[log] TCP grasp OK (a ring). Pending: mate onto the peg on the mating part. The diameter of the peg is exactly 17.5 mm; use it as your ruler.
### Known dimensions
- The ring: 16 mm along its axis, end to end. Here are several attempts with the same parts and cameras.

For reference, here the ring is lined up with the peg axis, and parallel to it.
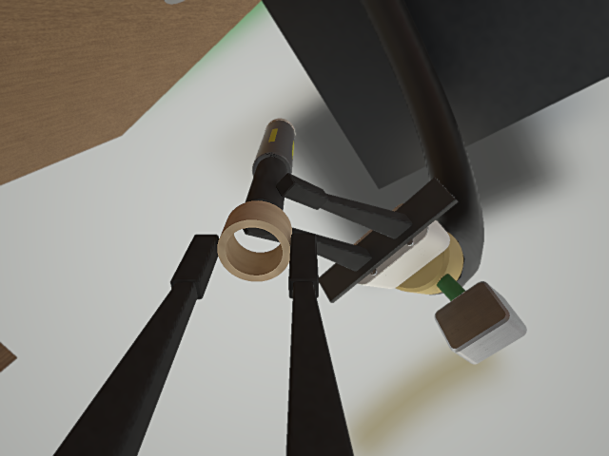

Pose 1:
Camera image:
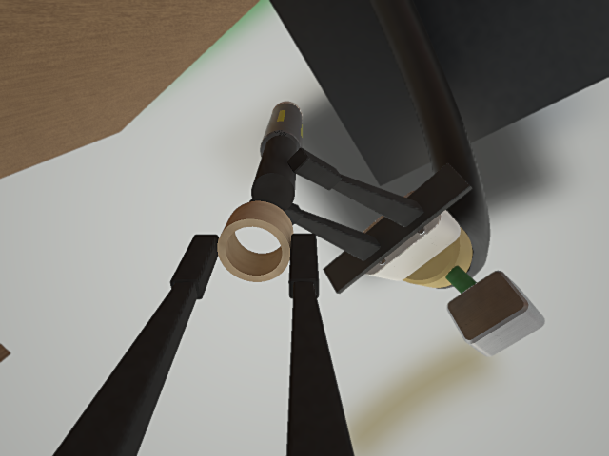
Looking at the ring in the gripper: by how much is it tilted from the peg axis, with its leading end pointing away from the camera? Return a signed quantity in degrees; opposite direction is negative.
+1
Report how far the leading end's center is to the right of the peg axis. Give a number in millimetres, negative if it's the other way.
-2.0
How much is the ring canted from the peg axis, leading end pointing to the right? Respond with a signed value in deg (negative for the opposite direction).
+3
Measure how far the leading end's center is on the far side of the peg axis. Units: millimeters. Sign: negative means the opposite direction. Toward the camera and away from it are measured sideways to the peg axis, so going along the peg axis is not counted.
+14.0
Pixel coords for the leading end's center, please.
(260, 231)

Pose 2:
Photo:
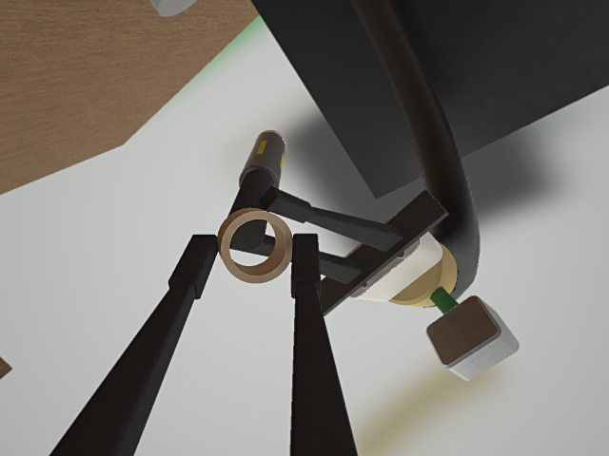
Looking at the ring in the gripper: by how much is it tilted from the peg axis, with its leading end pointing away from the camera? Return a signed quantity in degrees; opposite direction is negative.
+25
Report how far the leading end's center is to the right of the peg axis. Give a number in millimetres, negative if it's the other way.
+3.5
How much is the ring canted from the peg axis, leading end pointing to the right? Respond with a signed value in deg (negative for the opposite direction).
-12
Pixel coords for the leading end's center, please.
(250, 240)

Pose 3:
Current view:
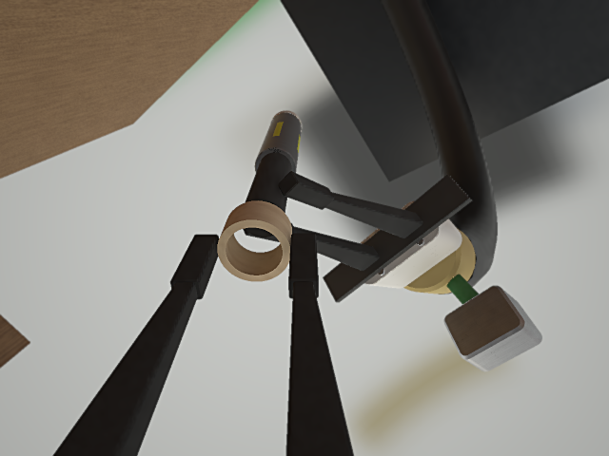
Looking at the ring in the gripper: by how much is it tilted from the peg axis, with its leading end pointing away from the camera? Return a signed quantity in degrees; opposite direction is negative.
+2
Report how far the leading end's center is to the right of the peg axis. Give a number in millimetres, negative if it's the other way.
-0.1
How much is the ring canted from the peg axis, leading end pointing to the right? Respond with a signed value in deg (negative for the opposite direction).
-1
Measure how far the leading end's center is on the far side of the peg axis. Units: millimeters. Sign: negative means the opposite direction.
+3.7
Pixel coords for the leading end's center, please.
(258, 230)
